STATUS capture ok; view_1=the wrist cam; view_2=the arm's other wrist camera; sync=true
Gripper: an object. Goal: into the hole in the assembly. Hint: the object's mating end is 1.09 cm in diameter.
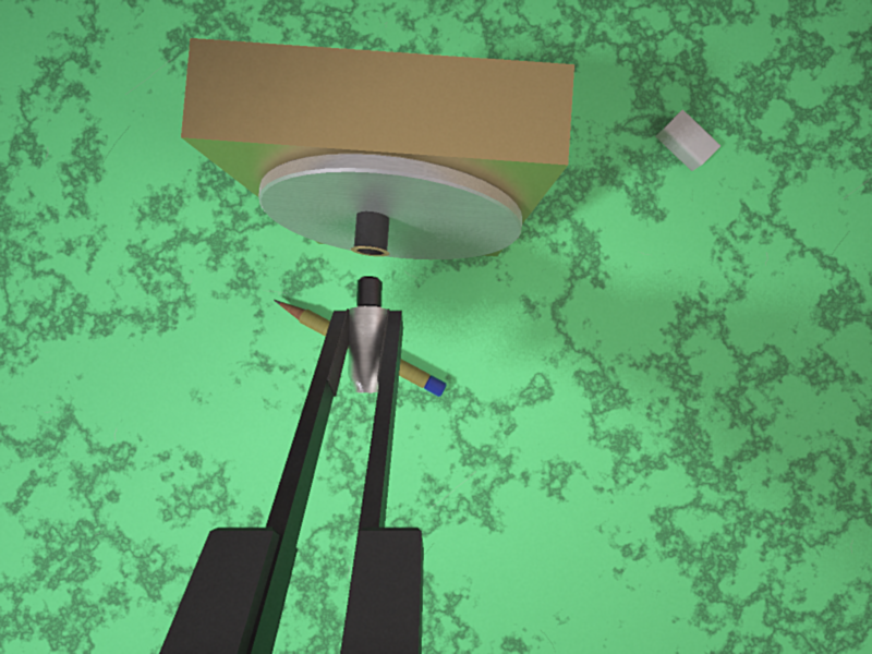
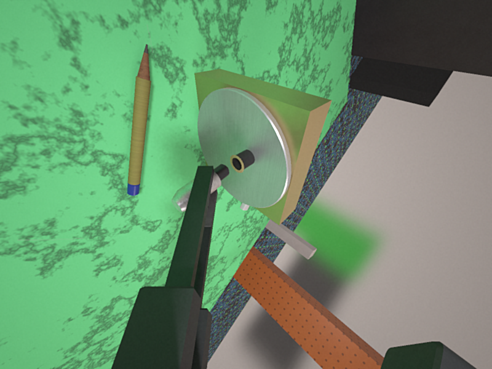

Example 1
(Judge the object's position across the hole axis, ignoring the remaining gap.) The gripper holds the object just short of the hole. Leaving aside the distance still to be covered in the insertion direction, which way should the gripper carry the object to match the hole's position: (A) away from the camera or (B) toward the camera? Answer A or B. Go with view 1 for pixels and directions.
B
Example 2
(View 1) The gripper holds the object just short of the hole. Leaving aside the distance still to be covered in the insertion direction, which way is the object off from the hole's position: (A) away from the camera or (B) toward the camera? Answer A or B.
A
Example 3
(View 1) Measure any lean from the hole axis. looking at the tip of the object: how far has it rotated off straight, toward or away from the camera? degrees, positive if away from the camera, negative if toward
+5°
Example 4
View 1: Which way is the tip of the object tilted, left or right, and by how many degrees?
Left, 3 degrees
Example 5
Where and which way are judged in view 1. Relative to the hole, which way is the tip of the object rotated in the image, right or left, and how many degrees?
Left, 3 degrees
